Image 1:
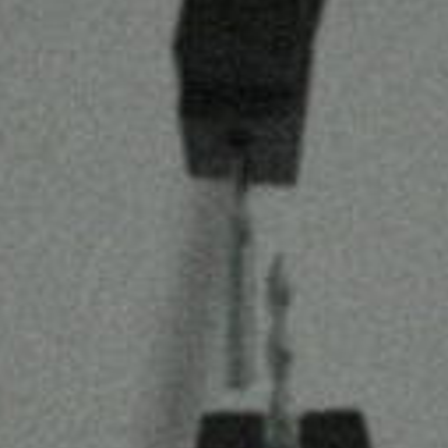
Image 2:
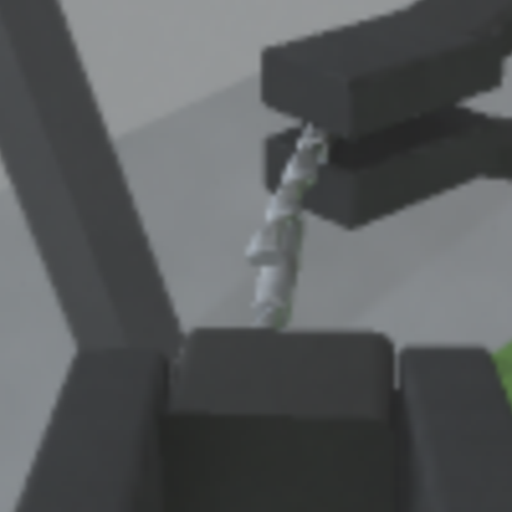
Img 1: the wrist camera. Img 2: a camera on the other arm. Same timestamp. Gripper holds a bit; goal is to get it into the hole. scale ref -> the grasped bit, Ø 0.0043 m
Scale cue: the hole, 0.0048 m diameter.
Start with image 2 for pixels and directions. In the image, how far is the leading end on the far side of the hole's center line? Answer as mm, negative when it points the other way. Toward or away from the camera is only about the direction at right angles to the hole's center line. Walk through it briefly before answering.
Image 2: leading end at x=265, y=259, hole at x=325, y=404
Image 1: leading end at x=279, y=260, hole at x=239, y=138
Let g be the gap along the axis, d the offset away from image 2's camera, and s the offset to the right in image 2
s ≈ -8.4 mm
In image 2 it looks 14.9 mm out along the axis: 0.57 g - 0.82 d - 0.05 s = 14.9
In image 1 it looks 18.9 mm out along the axis: 0.78 g + 0.13 d - 0.62 s = 18.9
Solving: g = 18.4 mm, d = -4.9 mm
So: -4.9
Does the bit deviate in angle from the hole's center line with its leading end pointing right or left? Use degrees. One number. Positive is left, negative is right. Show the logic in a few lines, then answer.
Leading end at x=265, y=259
30 mm back along its center line: x=311, y=153
If it were straight, that would be at x=287, y=153
The difference has a component of 24.0 px right
At about 7.56 px/mm, that's 24.0 / 7.56 = 3.2 mm
Its back end leans asin(3.2 / 30) = 6° that way, so its leading end points left
So: 6
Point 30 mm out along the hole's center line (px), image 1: x=237, y=303
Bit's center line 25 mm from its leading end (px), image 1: x=281, y=403
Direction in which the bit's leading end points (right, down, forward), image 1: [0.00, -0.80, 0.60]
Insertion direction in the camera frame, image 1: [0.00, -0.86, 0.51]
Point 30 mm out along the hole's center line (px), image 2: x=338, y=260
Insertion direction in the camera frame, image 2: [-0.08, 0.38, -0.92]
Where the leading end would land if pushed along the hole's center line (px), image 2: x=246, y=349
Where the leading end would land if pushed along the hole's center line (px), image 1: x=277, y=166
